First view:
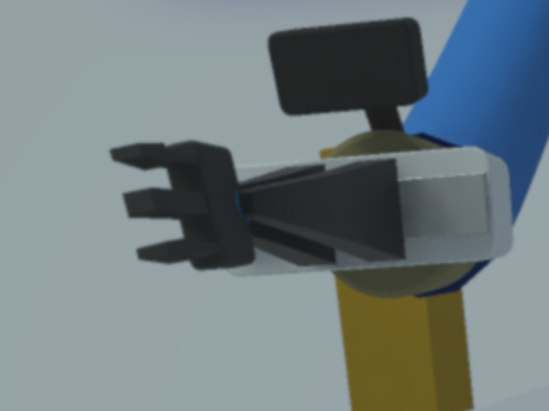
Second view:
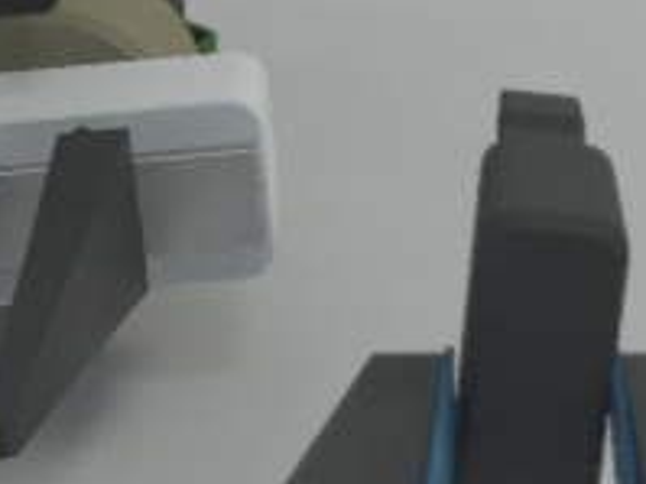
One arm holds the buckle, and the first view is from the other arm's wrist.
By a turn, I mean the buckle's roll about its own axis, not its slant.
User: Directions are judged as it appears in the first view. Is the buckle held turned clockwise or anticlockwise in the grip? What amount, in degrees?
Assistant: Anticlockwise, 6°

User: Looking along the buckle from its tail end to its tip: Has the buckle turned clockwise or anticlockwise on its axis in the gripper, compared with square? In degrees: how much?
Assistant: Clockwise, 6°

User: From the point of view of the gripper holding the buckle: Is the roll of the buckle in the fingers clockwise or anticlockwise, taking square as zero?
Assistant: Clockwise
